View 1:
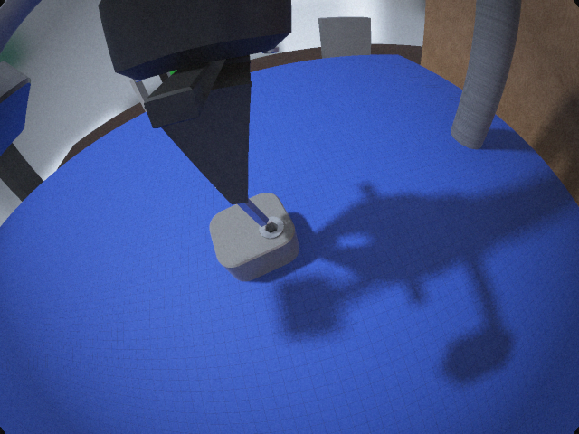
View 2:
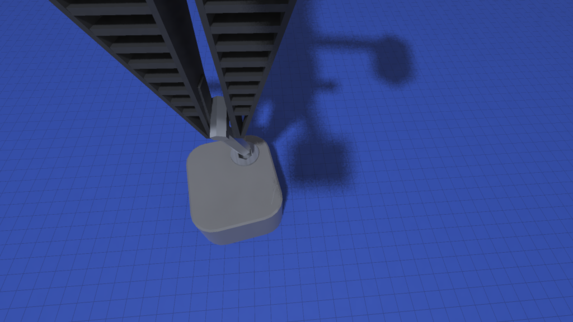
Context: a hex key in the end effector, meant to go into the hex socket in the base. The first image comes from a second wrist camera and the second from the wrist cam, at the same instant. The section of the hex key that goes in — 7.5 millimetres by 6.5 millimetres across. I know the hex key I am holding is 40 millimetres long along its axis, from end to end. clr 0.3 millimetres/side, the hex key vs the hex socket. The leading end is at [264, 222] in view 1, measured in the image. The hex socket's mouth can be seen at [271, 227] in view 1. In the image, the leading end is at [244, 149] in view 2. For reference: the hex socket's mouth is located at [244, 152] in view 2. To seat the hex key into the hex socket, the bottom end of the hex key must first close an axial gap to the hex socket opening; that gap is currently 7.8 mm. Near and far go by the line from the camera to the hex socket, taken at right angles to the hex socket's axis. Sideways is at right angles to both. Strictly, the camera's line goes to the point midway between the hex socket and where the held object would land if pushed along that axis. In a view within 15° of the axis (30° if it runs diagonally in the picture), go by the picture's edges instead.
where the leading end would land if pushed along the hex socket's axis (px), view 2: [245, 157]
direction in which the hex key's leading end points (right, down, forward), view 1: [0.49, 0.56, 0.67]
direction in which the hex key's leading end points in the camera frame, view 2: [0.11, 0.18, 0.98]
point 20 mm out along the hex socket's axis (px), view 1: [263, 207]
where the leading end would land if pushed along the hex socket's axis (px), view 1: [267, 229]
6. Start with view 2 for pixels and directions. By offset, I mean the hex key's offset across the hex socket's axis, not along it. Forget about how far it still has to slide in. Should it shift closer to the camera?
No
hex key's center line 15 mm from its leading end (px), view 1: [248, 207]
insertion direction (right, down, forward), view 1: [0.14, 0.57, 0.81]
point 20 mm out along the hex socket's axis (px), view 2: [239, 131]
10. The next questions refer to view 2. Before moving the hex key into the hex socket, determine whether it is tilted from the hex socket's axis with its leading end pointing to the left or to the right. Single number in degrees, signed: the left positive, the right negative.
-12.3
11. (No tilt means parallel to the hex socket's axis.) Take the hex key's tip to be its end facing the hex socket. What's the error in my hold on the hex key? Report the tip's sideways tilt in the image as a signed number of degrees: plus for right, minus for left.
12.3°
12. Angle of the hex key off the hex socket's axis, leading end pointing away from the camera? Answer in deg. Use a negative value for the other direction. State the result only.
18.2
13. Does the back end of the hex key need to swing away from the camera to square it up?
Yes
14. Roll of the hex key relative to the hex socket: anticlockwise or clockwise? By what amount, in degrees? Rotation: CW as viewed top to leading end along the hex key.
clockwise, 14.9°
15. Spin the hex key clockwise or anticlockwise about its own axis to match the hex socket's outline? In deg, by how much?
anticlockwise, 14.9°
